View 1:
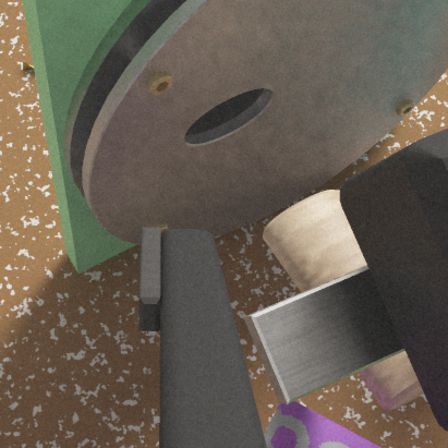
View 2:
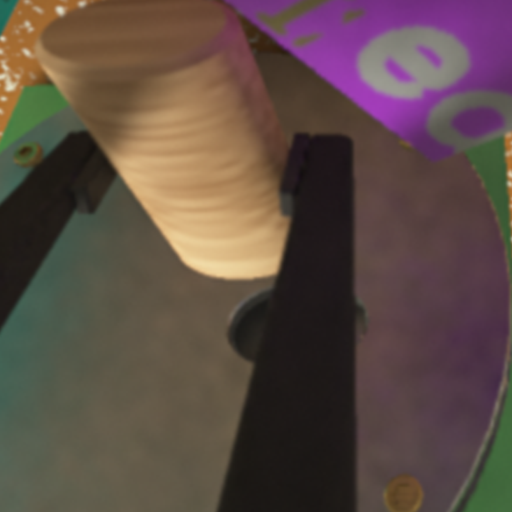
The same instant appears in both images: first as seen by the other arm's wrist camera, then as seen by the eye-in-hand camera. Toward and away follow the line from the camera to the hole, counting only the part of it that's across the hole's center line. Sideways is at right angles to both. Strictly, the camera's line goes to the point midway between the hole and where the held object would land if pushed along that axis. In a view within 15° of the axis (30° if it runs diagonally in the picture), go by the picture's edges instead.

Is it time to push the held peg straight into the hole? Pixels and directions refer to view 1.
Yes. It's lined up and straight, so push it straight in.
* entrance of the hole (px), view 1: [229, 117]
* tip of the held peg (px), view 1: [299, 211]
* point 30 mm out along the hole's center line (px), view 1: [292, 202]
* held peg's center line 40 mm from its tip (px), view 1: [398, 343]
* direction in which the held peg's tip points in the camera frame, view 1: [-0.49, -0.73, 0.47]
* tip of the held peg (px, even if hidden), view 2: [251, 242]
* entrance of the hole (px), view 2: [297, 323]
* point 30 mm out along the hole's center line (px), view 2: [257, 253]
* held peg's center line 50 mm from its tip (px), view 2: [137, 36]
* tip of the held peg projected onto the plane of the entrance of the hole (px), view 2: [294, 319]
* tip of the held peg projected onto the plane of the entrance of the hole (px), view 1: [230, 118]
